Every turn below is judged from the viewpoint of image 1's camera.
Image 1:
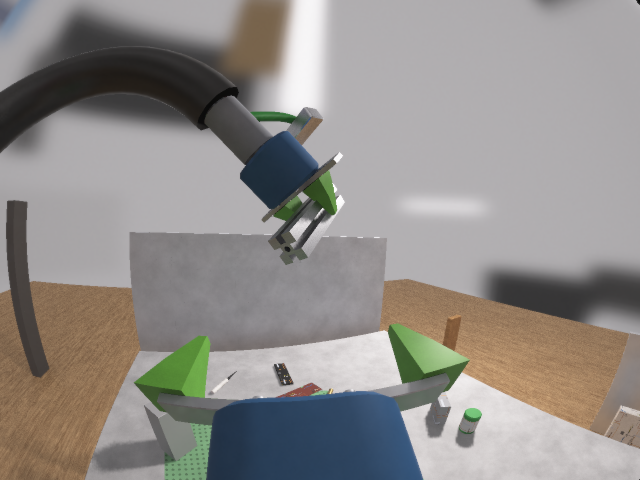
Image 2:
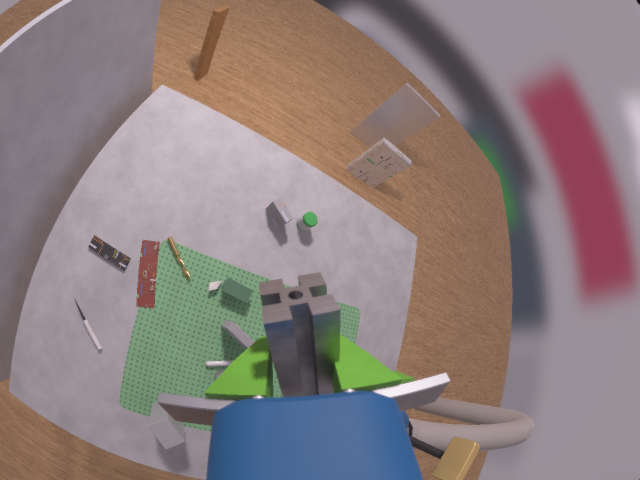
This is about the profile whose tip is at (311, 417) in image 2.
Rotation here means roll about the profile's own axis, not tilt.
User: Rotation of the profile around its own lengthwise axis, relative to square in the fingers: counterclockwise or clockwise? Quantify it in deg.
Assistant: 8 degrees clockwise
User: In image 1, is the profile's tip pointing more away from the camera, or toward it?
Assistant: toward
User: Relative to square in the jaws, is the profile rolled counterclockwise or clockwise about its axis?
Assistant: clockwise
